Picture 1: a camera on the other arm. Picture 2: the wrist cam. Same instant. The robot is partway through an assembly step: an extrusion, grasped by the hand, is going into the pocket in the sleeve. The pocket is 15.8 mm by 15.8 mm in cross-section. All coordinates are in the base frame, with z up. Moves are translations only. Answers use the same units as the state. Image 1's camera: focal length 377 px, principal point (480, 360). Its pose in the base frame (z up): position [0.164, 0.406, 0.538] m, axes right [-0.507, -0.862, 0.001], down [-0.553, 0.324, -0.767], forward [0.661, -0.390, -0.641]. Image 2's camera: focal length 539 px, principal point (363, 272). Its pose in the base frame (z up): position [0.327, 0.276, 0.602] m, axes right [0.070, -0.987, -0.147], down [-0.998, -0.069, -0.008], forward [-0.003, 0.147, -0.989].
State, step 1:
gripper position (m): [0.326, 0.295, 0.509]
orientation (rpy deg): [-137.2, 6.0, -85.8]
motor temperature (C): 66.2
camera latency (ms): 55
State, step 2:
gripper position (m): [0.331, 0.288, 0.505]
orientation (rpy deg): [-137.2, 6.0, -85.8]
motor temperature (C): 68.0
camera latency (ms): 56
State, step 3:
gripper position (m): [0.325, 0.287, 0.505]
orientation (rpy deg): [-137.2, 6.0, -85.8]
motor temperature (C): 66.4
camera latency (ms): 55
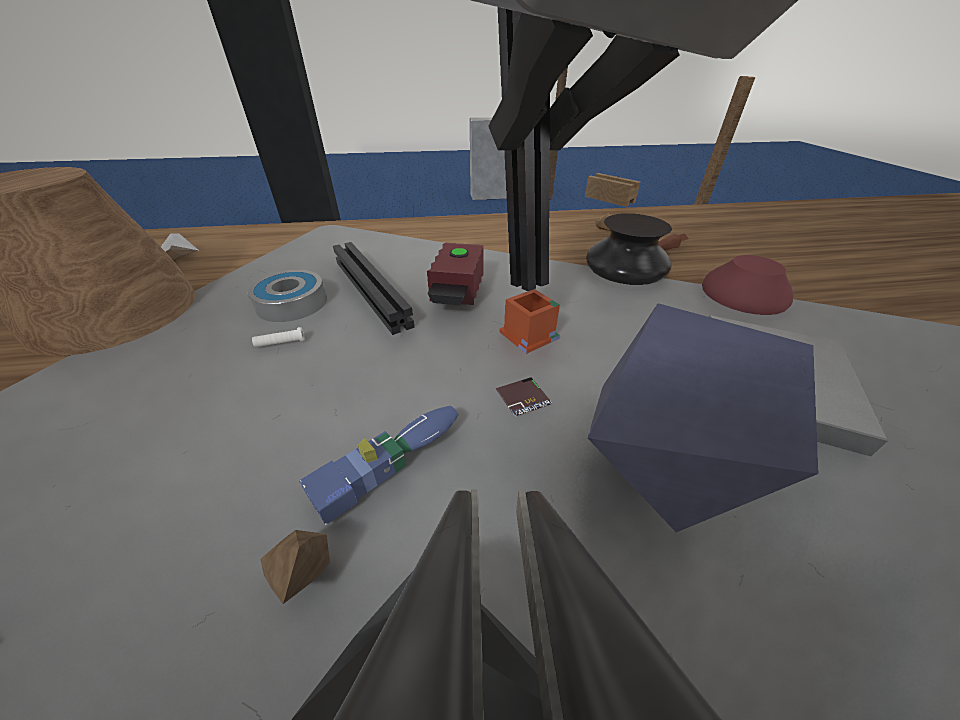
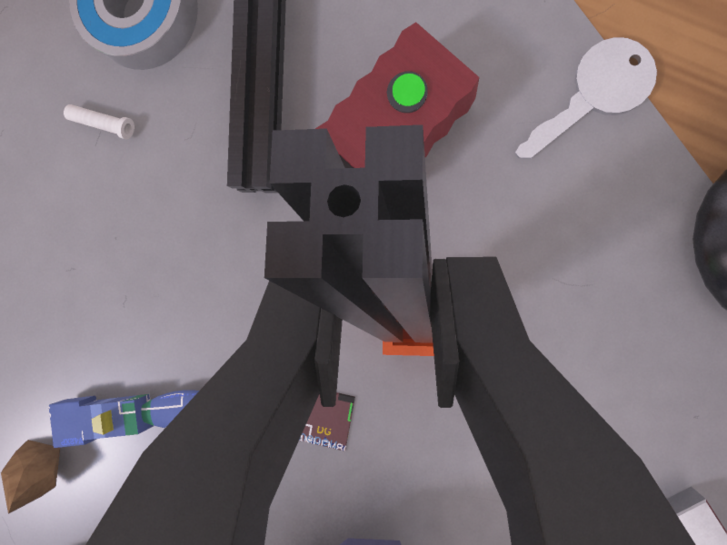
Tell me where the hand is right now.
[0.325, 0.287, 0.505]
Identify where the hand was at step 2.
[0.331, 0.288, 0.505]
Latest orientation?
[-137.2, 6.0, -85.8]
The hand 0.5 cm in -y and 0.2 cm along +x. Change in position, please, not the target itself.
[0.002, -0.005, 0.000]
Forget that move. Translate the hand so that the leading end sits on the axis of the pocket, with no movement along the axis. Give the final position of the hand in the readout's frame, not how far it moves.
[0.323, 0.285, 0.505]
